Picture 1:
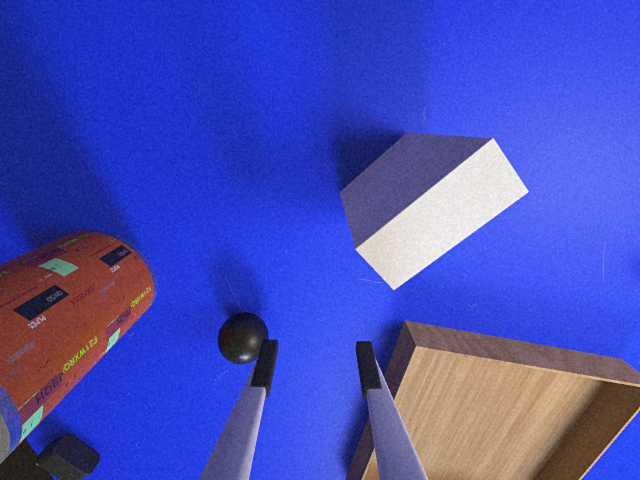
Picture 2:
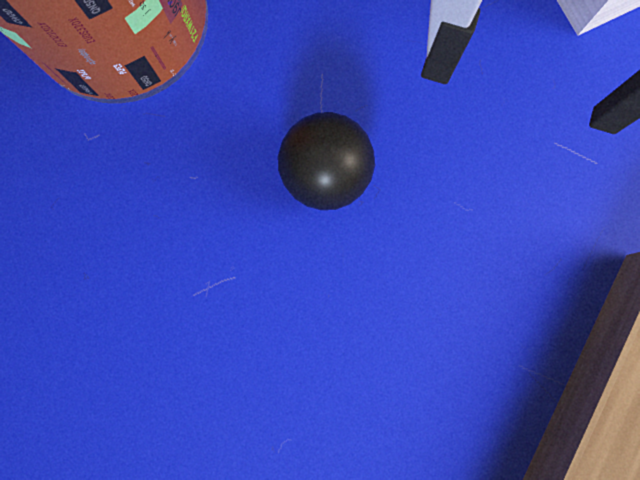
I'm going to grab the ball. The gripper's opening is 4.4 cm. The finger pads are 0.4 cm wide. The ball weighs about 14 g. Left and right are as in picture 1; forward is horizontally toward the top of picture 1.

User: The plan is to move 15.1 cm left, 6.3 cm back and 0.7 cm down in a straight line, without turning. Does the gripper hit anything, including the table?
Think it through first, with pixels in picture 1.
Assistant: Path of the gripper's tip: (317, 344) to (92, 412)
Height above the table: 5.5 cm to 4.8 cm
Nothing is in the way.
Answer: No
